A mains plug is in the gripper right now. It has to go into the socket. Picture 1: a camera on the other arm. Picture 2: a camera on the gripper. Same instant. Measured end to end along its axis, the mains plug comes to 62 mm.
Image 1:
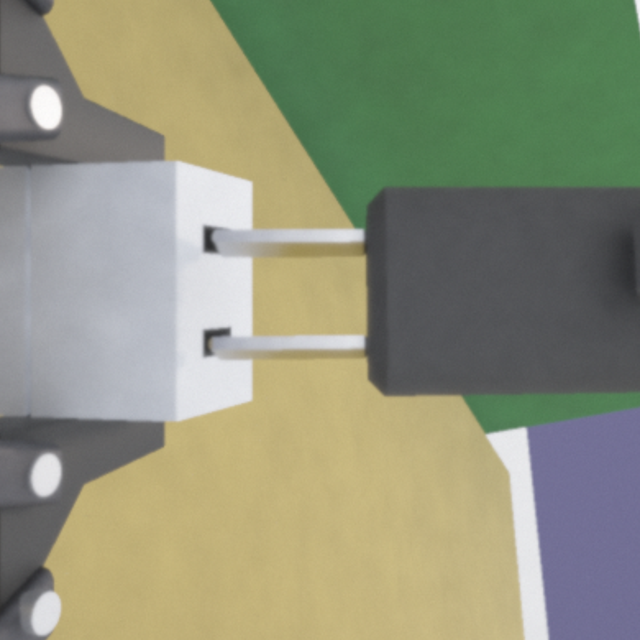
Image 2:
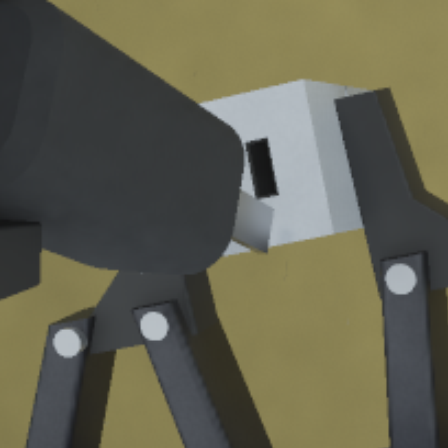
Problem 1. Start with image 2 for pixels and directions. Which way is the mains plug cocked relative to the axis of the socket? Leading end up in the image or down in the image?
Down
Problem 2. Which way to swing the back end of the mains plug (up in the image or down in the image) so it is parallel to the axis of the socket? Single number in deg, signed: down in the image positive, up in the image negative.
17
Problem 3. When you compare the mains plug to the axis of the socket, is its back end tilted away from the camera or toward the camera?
Away
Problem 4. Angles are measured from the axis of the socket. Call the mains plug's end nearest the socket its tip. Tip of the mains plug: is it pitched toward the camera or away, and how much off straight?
Toward, 2°
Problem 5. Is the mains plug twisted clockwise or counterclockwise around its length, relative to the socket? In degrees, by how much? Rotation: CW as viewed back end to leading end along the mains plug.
15 degrees clockwise
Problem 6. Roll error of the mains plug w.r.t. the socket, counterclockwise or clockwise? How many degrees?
15 degrees clockwise
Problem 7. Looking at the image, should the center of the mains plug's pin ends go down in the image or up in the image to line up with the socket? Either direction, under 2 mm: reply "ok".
Up
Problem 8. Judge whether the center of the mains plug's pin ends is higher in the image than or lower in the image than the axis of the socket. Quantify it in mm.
7.2 mm lower
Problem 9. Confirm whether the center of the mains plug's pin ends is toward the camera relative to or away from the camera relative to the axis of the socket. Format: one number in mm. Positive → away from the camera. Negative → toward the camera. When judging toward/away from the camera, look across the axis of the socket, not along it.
-1.3
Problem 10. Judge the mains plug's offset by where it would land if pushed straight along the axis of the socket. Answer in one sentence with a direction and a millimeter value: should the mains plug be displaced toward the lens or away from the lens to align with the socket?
It should be displaced 1.3 mm away from the lens.
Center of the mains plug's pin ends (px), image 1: (214, 295)
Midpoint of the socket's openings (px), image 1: (217, 291)
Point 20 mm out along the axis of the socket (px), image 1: (370, 291)
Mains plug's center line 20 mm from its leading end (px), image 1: (384, 294)
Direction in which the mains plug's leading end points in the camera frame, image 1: [-1.00, 0.01, -0.07]
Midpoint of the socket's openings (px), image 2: (220, 177)
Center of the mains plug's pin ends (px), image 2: (225, 229)
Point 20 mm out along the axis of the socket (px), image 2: (157, 181)
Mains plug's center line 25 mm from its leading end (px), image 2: (134, 182)
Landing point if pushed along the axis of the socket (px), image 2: (233, 227)
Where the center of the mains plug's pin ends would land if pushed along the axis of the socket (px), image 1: (190, 295)
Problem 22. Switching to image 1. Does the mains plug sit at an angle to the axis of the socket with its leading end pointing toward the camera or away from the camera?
Toward
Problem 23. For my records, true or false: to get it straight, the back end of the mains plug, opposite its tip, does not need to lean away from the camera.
True
